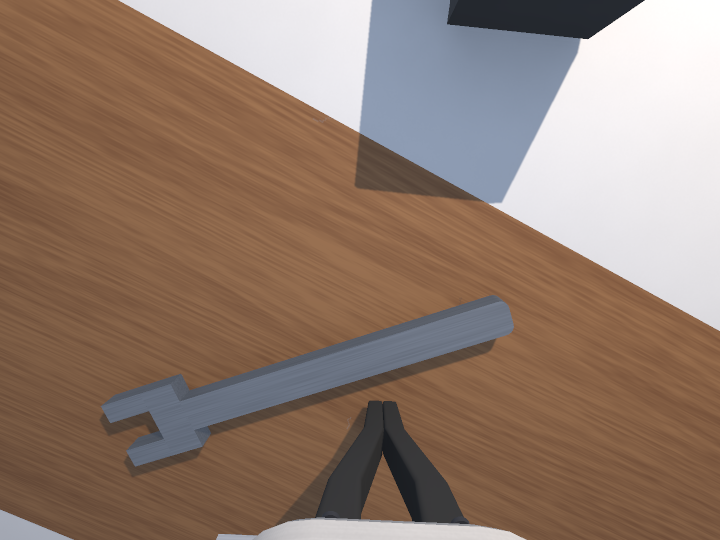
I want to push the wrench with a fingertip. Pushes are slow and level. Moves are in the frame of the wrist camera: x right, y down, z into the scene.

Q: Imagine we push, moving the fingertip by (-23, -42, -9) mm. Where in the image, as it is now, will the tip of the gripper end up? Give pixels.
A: (331, 330)

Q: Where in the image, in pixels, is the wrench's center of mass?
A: (287, 380)

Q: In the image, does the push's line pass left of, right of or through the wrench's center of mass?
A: Right of it

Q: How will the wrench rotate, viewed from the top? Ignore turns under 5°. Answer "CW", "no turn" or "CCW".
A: CCW
